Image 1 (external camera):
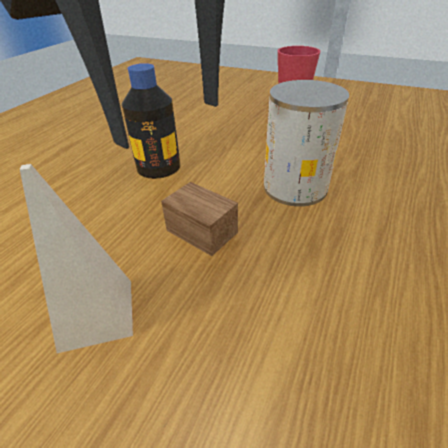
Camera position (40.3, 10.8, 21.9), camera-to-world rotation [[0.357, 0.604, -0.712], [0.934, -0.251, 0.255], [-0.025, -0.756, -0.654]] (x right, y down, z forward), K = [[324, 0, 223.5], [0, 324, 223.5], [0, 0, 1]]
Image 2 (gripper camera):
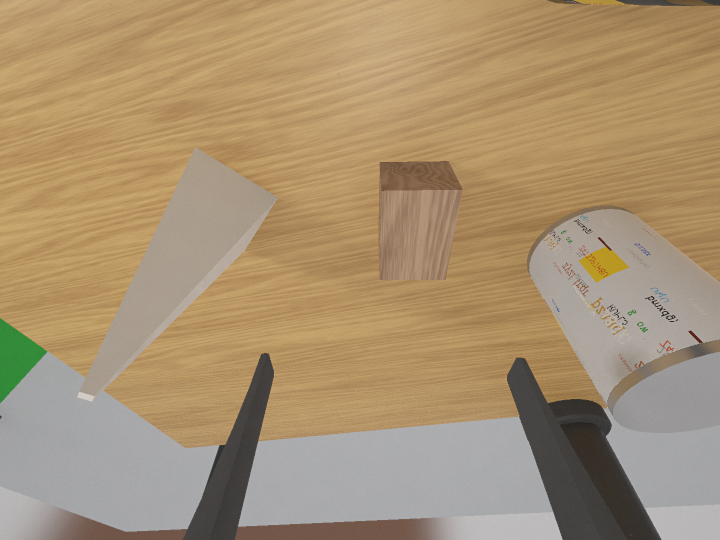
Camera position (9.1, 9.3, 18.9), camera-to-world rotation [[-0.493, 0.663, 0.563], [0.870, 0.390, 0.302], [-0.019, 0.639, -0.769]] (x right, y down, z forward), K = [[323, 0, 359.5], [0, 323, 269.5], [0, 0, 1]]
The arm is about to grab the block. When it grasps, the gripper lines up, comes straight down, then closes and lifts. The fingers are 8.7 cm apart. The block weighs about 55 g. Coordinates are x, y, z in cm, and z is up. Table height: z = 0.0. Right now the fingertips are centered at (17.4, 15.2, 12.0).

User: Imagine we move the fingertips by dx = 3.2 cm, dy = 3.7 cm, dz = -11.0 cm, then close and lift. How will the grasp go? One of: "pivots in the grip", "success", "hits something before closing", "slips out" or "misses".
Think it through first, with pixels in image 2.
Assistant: Open fingertips: (341, 268) and (463, 270)
Their height above the table: 1.0 cm
Way in: clear.
Between the pads: nothing. They close 0.7 cm to the side of it.
Answer: misses

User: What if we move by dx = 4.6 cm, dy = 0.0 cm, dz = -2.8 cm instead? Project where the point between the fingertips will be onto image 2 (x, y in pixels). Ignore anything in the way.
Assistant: (338, 363)
